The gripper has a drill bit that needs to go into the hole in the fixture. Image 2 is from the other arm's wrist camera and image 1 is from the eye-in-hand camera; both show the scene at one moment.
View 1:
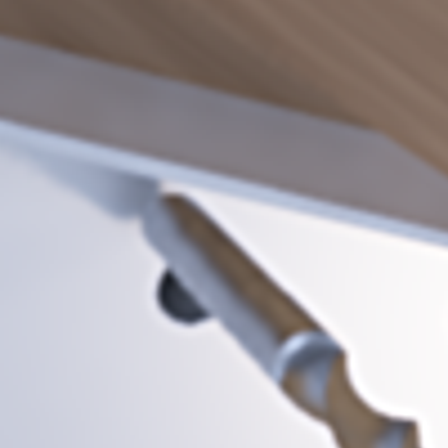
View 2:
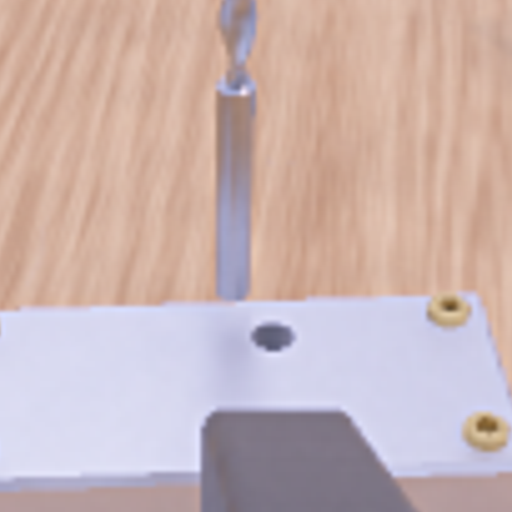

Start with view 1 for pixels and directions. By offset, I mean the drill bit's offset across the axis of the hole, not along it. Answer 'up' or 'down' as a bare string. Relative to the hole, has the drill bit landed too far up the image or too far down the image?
up

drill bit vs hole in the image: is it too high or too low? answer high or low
high

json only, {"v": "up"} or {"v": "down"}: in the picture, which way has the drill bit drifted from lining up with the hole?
{"v": "up"}

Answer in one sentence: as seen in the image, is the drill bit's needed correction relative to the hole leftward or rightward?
Its needed correction is rightward.
